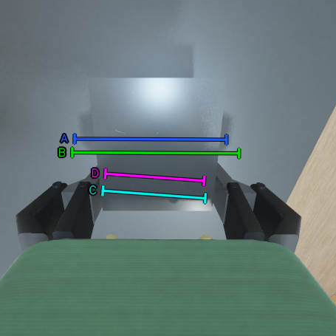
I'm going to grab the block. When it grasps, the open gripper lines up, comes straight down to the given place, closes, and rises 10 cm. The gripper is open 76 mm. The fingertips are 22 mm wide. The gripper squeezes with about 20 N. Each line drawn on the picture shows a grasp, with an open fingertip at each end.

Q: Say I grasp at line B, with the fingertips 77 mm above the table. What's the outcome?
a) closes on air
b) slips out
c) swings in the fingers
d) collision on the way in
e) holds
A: a
